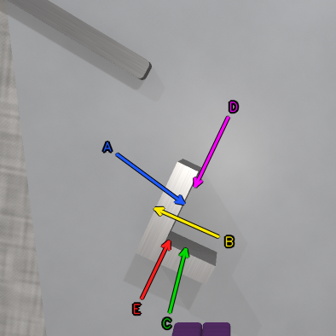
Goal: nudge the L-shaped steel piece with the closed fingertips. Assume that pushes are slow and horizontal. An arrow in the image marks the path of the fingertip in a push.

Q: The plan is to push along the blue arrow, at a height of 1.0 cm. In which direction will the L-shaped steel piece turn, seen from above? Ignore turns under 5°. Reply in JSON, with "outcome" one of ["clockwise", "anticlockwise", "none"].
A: {"outcome": "clockwise"}
